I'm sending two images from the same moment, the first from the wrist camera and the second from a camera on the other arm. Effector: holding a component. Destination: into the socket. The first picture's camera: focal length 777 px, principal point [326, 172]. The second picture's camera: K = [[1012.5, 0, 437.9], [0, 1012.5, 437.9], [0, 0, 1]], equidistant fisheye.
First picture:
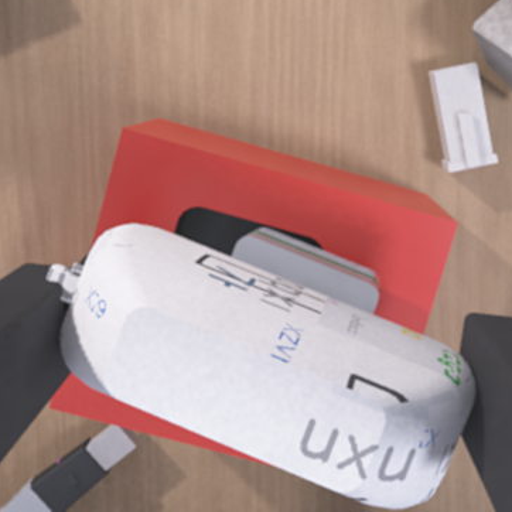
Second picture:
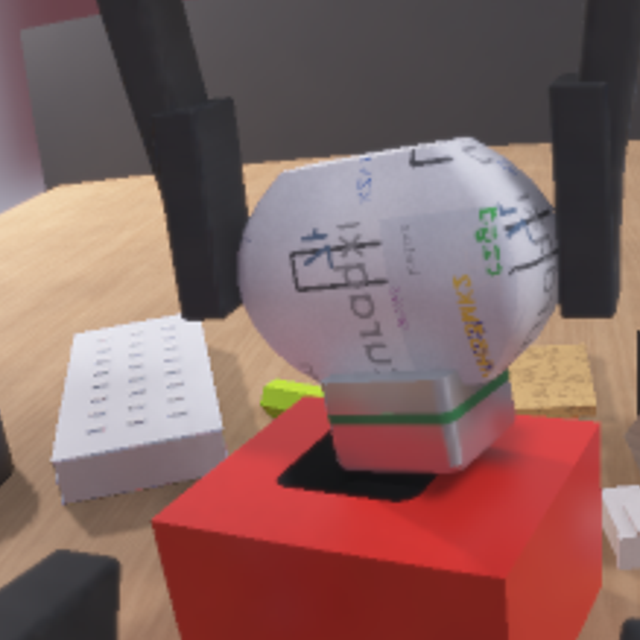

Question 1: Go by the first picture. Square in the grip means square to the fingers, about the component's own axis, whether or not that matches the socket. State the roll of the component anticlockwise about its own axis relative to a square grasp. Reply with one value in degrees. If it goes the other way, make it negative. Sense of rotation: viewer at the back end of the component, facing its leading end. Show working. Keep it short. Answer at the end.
Across its leading end, its midline runs from [236, 286] to [355, 335]
Square in the fingers, that would run from [232, 302] to [359, 319]
So it's rolled about 14° clockwise
So: -14
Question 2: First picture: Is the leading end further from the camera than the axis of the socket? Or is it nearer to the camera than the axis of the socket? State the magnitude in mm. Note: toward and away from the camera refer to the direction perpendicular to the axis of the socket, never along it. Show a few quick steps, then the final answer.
The first picture: leading end at [295, 310], socket at [236, 293]
The second picture: leading end at [430, 445], socket at [372, 458]
Let g be the gap along the axis, d the offset away from the first picture's camera, and s the offset to the right in the first picture
s ≈ 11.5 mm
In the first picture it looks 0.0 mm out along the axis: 0.28 g + 0.95 d - 0.13 s = 0.0
In the second picture it looks 1.1 mm out along the axis: 0.9 g - 0.4 d - 0.16 s = 1.1
Solving: g = 3.5 mm, d = 0.5 mm
So: 0.5 mm further
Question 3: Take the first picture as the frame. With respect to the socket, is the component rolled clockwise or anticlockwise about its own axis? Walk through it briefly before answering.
Across its leading end, its midline runs from [236, 286] to [355, 335]
Matched to the socket, that would run from [235, 292] to [357, 329]
So it's rolled about 5° clockwise
So: Clockwise
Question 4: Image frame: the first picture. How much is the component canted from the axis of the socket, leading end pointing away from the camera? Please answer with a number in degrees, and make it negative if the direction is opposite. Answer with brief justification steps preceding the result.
If it were straight, the component would be seen about 17° from end-on
It's seen about 13° from end-on
Its back end leans 17 - 13 = 4° nearer to the camera, so its leading end points further from the camera
So: 4
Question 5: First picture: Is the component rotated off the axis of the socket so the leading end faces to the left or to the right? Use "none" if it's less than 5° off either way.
Right
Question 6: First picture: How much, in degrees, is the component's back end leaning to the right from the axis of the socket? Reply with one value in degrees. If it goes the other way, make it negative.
-7
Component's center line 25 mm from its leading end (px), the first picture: [276, 343]
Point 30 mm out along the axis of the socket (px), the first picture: [219, 347]
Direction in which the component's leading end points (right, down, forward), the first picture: [0.08, -0.02, 1.00]
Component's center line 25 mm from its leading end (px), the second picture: [403, 310]
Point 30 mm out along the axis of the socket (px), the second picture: [354, 303]
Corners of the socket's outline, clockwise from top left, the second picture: [267, 485], [340, 420], [472, 433], [412, 504]
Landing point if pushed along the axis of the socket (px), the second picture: [431, 463]
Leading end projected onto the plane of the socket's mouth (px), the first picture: [295, 305]
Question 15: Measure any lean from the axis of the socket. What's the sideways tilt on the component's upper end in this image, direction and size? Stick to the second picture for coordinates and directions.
Left, 5°
